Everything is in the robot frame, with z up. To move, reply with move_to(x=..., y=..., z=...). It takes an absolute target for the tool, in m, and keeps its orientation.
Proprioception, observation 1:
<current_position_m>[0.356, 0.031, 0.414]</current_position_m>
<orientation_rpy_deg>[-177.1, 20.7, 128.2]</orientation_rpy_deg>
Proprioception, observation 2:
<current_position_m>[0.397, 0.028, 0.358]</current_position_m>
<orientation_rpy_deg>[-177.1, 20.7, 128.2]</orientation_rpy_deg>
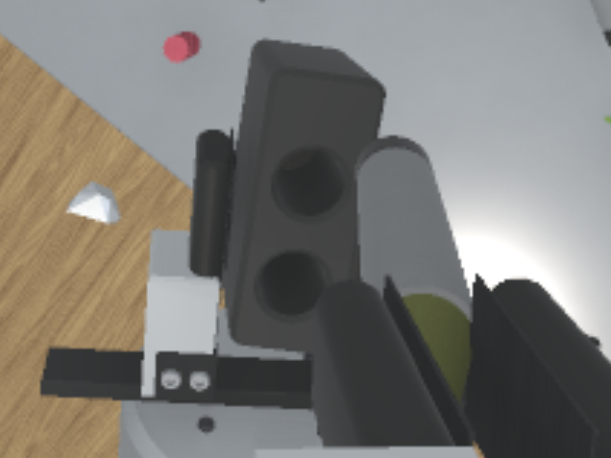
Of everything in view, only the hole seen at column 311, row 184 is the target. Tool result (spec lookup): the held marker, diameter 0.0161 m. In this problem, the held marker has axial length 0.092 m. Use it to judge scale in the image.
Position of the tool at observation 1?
[0.356, 0.031, 0.414]

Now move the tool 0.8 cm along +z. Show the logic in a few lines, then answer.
Now at [0.397, 0.028, 0.358]
Move by [0.000, 0.000, 0.008]
x: 0.397 + 0.000 = 0.397
y: 0.028 + 0.000 = 0.028
z: 0.358 + 0.008 = 0.366
Final answer: move_to(x=0.397, y=0.028, z=0.366)

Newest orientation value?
[-177.1, 20.7, 128.2]
